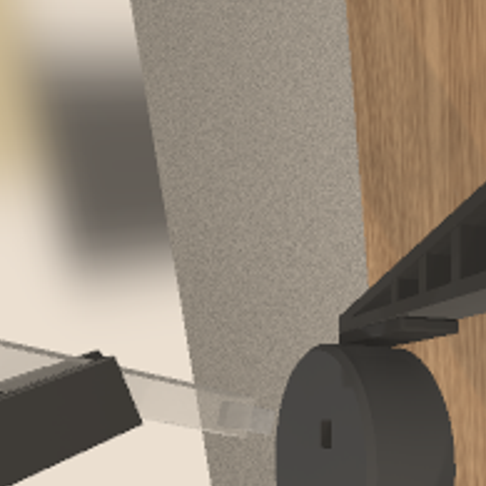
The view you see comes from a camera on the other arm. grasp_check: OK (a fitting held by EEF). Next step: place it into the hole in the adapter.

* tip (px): (268, 422)
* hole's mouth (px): (325, 433)
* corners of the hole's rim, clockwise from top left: (320, 420), (331, 420), (331, 448), (320, 447)
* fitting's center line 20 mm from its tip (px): (154, 398)
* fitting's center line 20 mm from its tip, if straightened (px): (150, 423)
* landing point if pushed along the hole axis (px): (320, 422)

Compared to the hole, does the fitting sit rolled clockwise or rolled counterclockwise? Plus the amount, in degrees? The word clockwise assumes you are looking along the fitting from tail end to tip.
Hard to tell from this view: somewhere between 20° clockwise and 28° counterclockwise. I'd look again from closer, or from another side.

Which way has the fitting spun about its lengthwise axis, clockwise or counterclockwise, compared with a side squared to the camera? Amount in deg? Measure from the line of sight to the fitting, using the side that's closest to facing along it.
Hard to tell from this view: somewhere between 33° clockwise and 15° counterclockwise. A closer look or another angle would help.

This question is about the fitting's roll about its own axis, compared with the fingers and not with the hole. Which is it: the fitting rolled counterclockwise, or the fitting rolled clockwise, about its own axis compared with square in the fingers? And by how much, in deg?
Can't tell exactly from this view: somewhere between 15° clockwise and 33° counterclockwise. I'd look again from closer, or from another side.

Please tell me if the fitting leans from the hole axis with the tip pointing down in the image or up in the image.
down

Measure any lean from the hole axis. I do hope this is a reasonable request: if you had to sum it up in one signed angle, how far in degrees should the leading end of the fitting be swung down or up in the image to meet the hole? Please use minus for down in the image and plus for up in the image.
+11°

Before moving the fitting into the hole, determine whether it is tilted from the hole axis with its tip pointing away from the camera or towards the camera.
away

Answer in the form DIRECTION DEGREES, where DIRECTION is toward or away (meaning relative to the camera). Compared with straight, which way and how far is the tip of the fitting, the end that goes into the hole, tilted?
away 2

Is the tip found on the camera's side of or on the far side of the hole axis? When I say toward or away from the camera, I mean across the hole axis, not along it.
far side

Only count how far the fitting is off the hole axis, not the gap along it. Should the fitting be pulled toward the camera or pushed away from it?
pulled

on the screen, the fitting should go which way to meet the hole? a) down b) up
a

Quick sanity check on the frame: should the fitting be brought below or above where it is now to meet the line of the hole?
Below
